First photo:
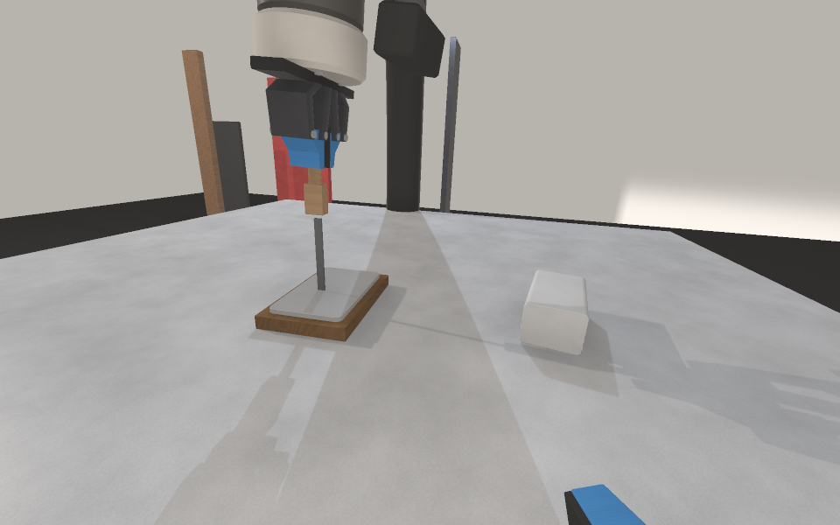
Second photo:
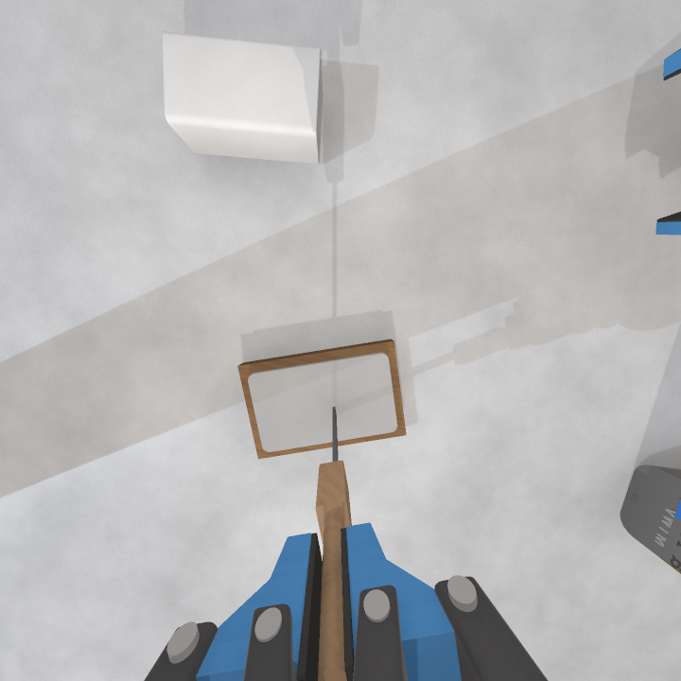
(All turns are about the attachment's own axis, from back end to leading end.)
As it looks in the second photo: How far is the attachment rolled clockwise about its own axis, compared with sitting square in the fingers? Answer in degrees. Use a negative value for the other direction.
0
